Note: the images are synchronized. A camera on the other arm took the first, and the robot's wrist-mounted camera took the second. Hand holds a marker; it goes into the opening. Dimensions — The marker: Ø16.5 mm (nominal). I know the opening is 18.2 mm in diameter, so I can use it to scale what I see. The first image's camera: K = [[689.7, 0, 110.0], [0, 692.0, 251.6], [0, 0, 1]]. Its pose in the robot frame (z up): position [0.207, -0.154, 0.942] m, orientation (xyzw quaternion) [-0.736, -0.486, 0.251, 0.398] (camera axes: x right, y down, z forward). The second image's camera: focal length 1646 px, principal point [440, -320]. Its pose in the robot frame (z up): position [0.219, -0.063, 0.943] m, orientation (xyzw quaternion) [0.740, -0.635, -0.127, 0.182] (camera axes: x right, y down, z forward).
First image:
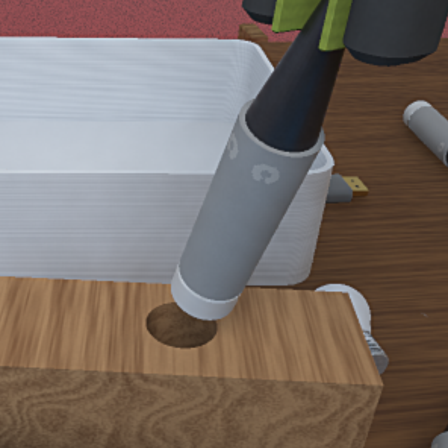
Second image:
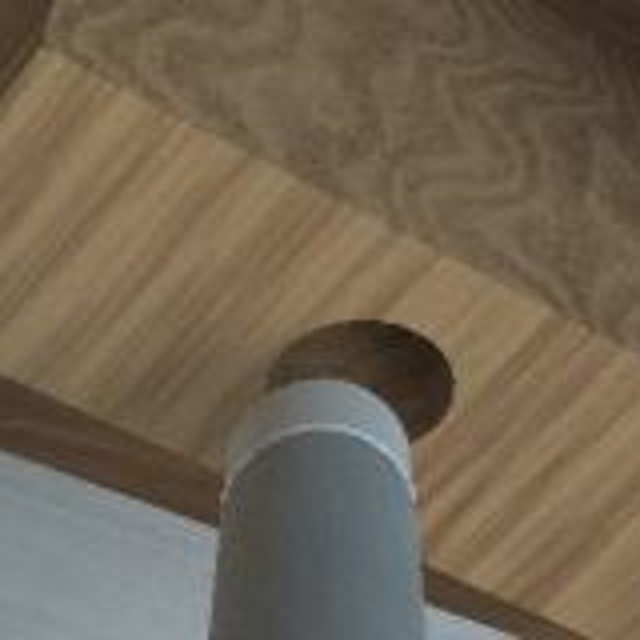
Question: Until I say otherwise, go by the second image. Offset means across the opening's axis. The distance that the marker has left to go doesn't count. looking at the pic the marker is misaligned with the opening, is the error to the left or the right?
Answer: to the left
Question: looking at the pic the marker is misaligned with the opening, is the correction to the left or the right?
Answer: to the right
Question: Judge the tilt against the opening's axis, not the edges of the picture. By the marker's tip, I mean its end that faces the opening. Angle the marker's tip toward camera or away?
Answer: toward
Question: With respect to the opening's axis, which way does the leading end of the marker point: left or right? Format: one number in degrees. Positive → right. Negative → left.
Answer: -1
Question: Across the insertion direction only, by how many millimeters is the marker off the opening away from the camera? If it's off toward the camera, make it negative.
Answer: -2.2 mm
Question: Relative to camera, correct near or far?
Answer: Far
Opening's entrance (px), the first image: [181, 324]
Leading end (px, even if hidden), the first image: [202, 293]
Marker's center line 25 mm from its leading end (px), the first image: [233, 228]
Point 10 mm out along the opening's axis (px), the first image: [184, 292]
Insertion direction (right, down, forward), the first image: [-0.02, 0.83, 0.56]
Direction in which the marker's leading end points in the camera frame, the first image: [-0.17, 0.62, 0.77]
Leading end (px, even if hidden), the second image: [318, 459]
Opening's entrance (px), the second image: [360, 389]
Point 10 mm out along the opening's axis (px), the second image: [361, 479]
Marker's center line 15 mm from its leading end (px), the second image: [318, 566]
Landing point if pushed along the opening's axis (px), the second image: [320, 373]
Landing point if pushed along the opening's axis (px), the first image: [198, 324]
